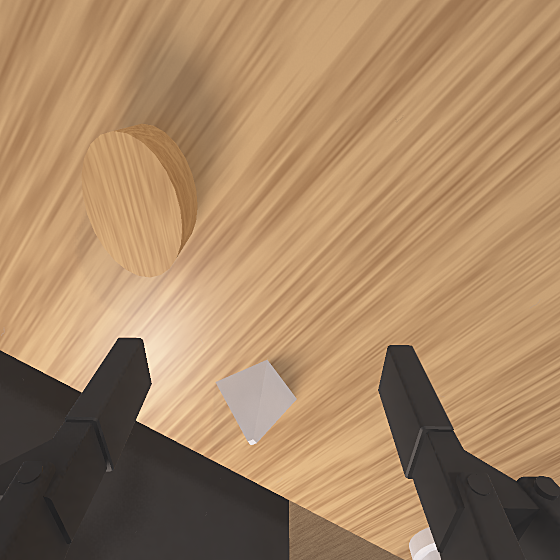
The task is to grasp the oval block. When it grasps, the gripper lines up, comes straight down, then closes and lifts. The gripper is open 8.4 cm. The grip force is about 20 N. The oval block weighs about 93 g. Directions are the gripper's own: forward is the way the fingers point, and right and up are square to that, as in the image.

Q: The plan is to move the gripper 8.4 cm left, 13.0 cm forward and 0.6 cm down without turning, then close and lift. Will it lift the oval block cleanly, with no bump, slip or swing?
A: Yes.

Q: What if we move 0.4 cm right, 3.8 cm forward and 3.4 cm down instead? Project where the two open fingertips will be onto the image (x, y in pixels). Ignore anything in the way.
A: (191, 361) and (359, 366)

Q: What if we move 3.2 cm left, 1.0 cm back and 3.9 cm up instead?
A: (0, 275) and (299, 284)
